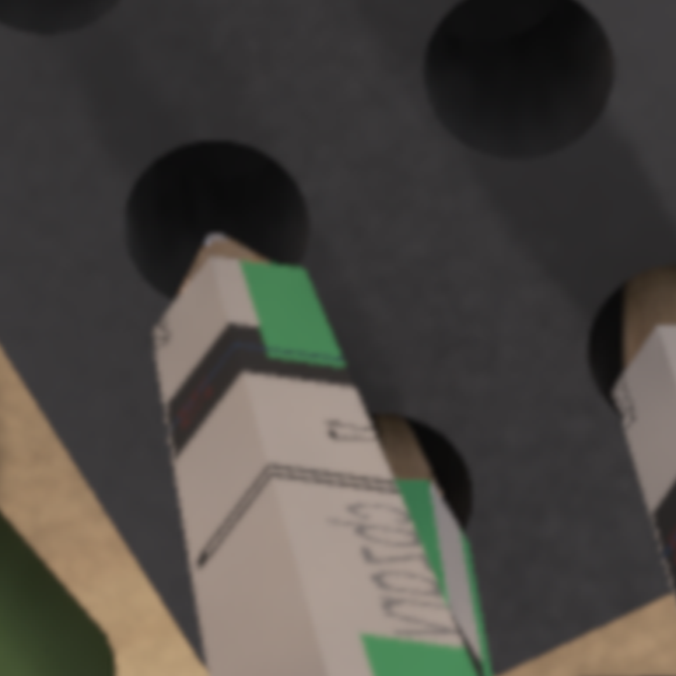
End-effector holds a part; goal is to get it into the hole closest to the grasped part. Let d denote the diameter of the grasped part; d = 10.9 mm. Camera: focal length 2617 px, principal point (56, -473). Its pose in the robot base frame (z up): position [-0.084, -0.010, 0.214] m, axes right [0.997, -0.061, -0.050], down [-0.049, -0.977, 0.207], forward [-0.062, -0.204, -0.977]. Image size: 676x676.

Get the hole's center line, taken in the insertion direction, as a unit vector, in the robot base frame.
[0.00, 0.00, -1.00]
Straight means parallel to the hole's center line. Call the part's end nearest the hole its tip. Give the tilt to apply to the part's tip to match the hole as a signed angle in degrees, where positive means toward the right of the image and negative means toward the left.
+4°
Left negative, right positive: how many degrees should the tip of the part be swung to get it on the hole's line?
4°
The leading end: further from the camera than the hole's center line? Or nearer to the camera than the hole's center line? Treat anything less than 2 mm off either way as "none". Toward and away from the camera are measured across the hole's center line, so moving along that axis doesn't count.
none
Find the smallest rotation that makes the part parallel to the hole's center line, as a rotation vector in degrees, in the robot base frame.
[14, -4, 0]
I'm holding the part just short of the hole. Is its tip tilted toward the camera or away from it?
Away from the camera.
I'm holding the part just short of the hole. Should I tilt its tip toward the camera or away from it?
Toward the camera.
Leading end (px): (215, 242)
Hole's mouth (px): (216, 226)
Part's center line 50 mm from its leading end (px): (287, 483)
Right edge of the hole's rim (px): (309, 225)
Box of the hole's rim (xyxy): [123, 140, 309, 311]
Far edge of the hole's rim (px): (217, 311)
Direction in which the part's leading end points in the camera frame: [-0.01, 0.04, 1.00]
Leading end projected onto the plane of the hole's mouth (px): (215, 219)
